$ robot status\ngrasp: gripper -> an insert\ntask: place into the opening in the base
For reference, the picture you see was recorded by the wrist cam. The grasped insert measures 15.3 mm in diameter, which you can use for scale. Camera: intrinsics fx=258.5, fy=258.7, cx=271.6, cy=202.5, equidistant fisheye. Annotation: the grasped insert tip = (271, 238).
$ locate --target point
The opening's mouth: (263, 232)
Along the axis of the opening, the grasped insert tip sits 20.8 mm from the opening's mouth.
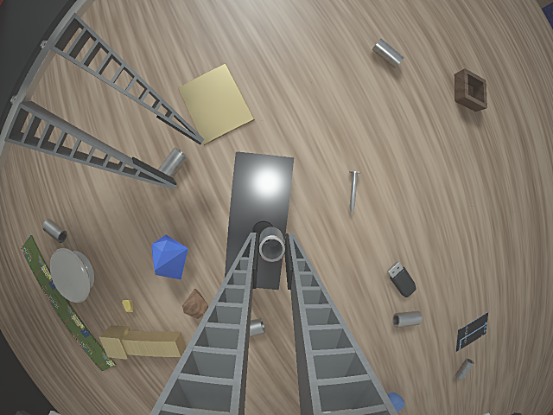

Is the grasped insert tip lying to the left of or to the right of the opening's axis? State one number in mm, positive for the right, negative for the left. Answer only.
+5.5
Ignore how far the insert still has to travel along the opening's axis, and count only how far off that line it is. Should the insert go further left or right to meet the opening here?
left
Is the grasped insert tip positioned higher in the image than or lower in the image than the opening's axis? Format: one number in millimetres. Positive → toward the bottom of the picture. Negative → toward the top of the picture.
-0.2
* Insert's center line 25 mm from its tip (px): (271, 247)
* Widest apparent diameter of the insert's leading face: 23 px
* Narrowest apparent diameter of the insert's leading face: 22 px
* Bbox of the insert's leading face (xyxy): [259, 226, 282, 249]
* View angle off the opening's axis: 11 deg
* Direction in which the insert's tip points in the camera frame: [-0.02, -0.08, 1.00]
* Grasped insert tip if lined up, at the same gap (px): (262, 238)
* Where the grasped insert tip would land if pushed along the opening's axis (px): (270, 232)
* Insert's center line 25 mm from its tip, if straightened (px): (271, 247)
